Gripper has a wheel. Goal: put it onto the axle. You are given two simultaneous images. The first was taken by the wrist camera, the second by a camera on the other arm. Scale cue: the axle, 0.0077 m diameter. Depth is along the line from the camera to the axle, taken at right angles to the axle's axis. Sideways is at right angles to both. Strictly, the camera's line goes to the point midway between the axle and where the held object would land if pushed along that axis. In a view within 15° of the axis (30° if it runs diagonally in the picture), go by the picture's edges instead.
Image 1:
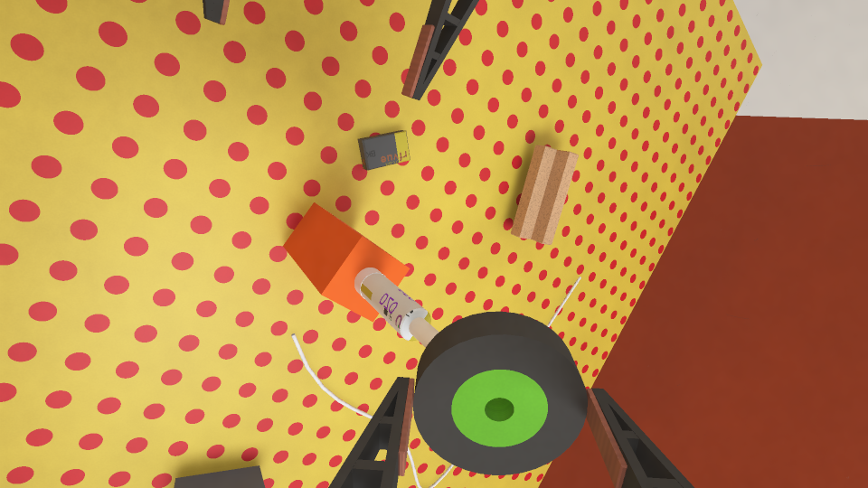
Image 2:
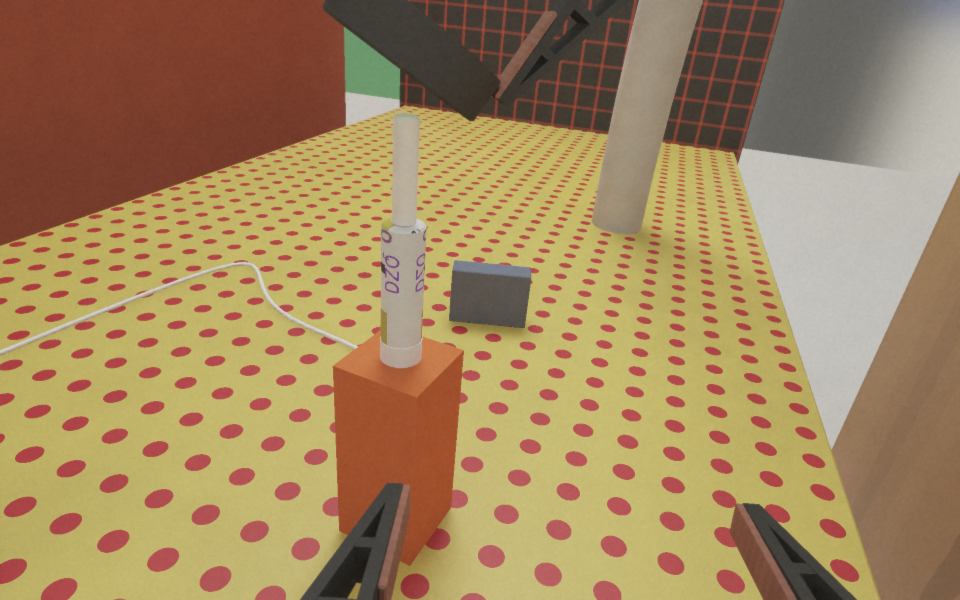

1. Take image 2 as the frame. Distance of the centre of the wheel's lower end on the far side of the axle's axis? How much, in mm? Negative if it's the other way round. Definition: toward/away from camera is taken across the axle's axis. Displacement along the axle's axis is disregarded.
-3
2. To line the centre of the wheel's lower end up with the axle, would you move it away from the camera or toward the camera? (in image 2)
Away
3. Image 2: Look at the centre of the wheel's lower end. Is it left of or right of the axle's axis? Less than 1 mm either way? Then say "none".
Left
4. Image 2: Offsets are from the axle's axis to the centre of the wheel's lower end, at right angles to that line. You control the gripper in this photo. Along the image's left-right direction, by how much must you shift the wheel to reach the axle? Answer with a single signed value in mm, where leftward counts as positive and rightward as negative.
-2 mm
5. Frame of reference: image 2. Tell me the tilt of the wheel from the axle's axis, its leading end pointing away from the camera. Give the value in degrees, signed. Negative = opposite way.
-6.5
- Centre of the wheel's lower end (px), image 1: (494, 379)
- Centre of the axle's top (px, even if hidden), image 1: (464, 368)
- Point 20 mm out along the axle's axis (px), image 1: (502, 403)
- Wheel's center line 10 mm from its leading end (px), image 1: (498, 401)
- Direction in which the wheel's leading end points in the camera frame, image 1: [0.04, -0.34, 0.94]
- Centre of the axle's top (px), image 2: (406, 115)
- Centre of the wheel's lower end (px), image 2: (400, 68)
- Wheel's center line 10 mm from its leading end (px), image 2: (420, 36)
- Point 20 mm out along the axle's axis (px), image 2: (408, 40)
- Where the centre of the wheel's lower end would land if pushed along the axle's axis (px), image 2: (399, 117)
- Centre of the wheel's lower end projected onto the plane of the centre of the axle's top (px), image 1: (470, 358)
